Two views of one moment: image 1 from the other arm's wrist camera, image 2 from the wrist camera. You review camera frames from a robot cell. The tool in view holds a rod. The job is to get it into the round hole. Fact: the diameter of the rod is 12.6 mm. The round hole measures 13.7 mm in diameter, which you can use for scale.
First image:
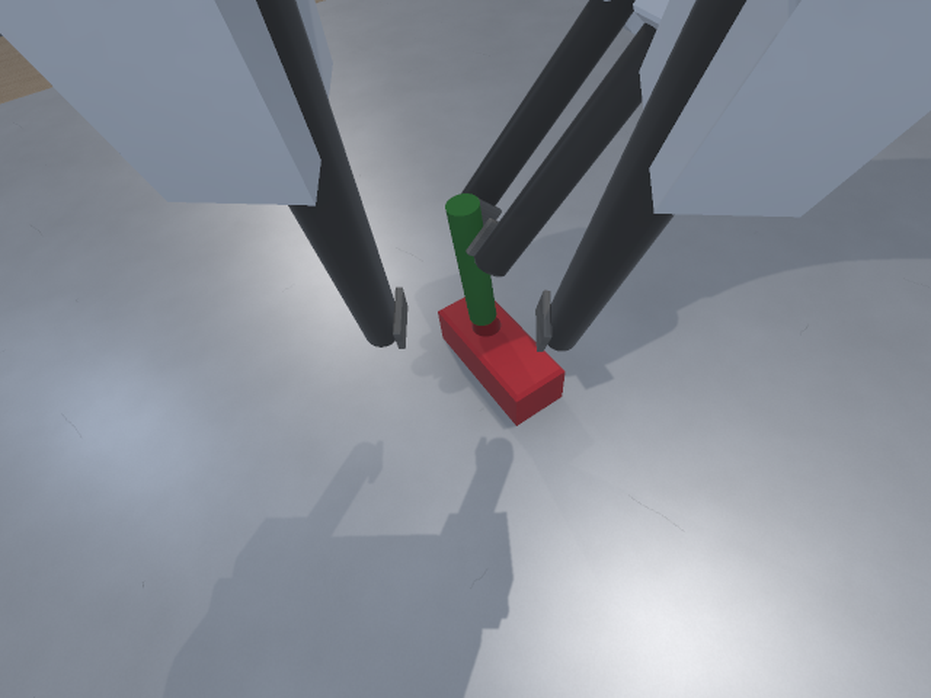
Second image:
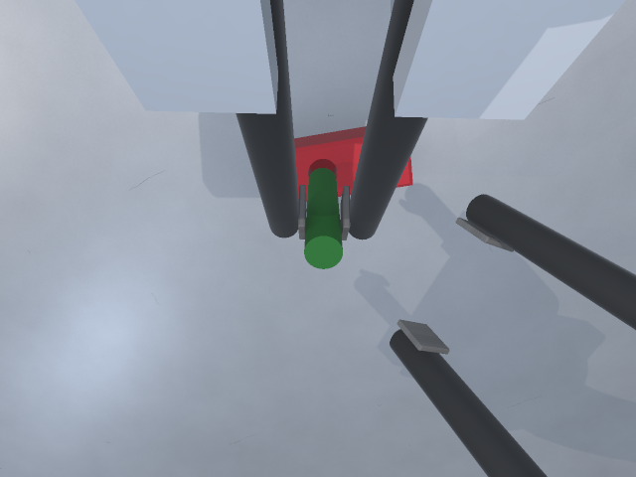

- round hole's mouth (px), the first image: [486, 325]
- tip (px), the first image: [482, 314]
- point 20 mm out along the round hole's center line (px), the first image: [484, 295]
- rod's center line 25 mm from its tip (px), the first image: [475, 276]
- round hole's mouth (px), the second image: [322, 173]
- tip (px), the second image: [322, 181]
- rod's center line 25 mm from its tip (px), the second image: [322, 204]
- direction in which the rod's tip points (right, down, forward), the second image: [0.00, -0.49, 0.87]
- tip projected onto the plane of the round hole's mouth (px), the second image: [322, 175]
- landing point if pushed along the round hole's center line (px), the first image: [483, 325]
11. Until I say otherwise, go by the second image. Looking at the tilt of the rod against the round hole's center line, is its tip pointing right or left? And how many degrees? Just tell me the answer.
right, 0.3 deg
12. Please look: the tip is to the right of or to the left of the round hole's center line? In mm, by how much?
left, 0.3 mm
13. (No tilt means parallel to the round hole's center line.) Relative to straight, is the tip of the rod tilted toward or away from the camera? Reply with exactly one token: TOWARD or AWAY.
TOWARD
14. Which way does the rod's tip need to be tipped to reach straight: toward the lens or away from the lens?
Away from the lens, by 3.7°.
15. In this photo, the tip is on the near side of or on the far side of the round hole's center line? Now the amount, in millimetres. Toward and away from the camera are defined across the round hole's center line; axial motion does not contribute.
far side, 1.2 mm
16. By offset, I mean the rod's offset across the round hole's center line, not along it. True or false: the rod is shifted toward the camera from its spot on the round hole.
False
